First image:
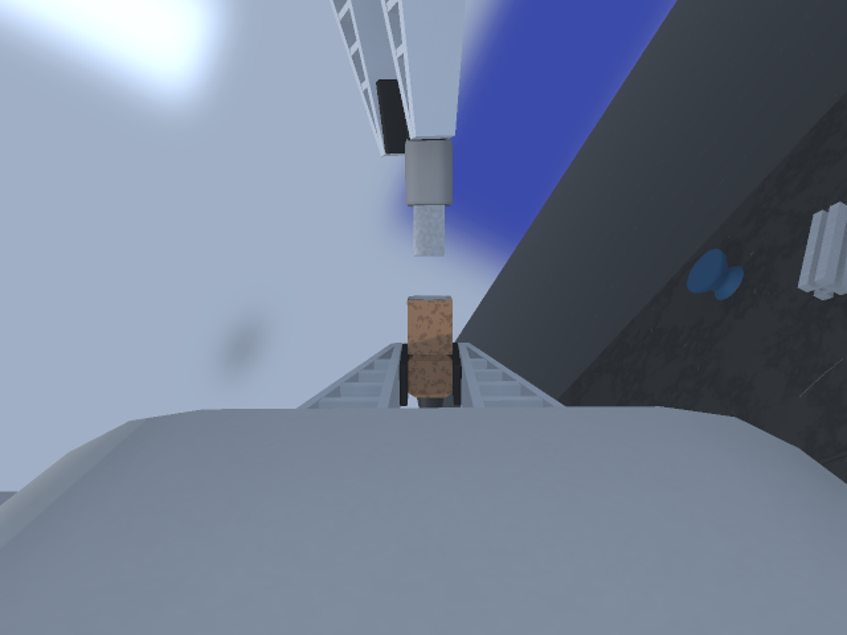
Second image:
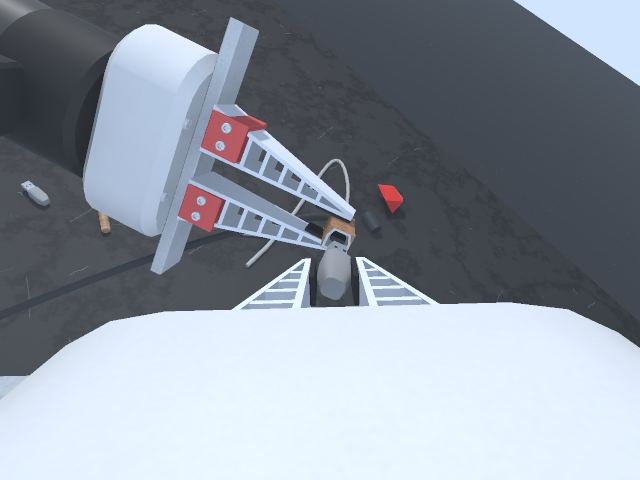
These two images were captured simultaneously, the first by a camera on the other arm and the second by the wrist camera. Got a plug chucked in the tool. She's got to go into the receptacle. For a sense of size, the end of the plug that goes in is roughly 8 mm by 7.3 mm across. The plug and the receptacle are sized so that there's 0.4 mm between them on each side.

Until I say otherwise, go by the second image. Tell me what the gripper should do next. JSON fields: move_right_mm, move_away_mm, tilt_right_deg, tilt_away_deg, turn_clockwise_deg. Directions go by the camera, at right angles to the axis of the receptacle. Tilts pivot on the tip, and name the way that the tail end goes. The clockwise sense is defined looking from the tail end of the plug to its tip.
{"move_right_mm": 0.1, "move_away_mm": 0.0, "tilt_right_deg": 0, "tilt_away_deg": 0, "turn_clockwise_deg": 0}
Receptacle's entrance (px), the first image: (429, 297)
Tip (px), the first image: (429, 255)
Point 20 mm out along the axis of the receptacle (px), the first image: (429, 214)
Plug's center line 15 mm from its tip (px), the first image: (428, 192)
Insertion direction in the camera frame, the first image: [0.01, 0.99, 0.13]
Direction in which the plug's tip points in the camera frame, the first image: [0.01, 0.99, 0.13]
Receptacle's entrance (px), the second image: (337, 241)
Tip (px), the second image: (336, 250)
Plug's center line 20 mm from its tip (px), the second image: (334, 273)
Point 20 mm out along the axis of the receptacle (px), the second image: (336, 261)
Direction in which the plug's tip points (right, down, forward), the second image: [0.08, -0.37, 0.93]
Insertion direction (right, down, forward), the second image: [0.07, -0.37, 0.93]
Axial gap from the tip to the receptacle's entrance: 10.2 mm
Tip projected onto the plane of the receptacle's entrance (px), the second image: (337, 241)
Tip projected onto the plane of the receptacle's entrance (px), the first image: (429, 297)
